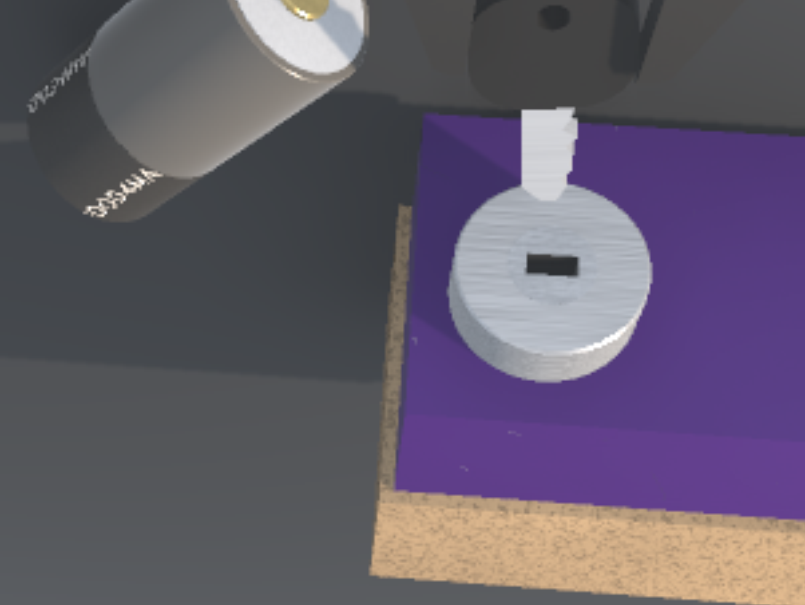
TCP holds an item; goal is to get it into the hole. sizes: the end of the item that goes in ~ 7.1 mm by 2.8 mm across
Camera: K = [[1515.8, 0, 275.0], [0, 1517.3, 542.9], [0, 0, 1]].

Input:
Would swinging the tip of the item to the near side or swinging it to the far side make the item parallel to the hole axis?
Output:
far side
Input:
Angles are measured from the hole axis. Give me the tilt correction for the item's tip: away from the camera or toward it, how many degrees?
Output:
Away from the camera, 2°
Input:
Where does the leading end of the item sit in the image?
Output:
(548, 192)
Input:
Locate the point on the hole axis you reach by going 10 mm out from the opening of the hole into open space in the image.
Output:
(563, 228)
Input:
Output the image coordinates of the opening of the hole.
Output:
(552, 265)
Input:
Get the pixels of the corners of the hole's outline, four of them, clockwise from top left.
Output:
(526, 253), (579, 256), (579, 277), (525, 273)
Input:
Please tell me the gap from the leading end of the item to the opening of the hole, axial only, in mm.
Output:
18.3 mm
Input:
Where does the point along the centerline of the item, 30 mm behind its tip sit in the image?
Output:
(552, 36)
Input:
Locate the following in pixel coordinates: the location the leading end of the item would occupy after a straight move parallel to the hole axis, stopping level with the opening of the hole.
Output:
(529, 261)
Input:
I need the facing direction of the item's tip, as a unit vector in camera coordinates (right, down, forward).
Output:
[0.15, 0.40, 0.91]
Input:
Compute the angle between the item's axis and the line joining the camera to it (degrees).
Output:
36 degrees
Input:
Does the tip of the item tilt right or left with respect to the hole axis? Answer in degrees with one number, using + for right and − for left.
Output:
8
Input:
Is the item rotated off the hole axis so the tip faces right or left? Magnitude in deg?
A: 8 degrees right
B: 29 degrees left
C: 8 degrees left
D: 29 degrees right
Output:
A
